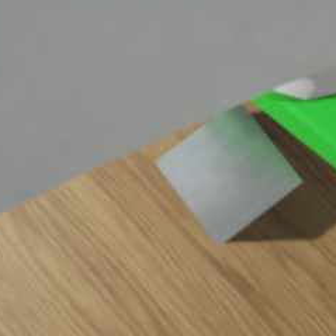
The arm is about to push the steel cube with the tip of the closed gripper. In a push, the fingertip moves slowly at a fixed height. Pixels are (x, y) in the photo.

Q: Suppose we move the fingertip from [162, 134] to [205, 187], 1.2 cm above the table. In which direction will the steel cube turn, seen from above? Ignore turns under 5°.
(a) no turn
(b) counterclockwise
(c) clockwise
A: b
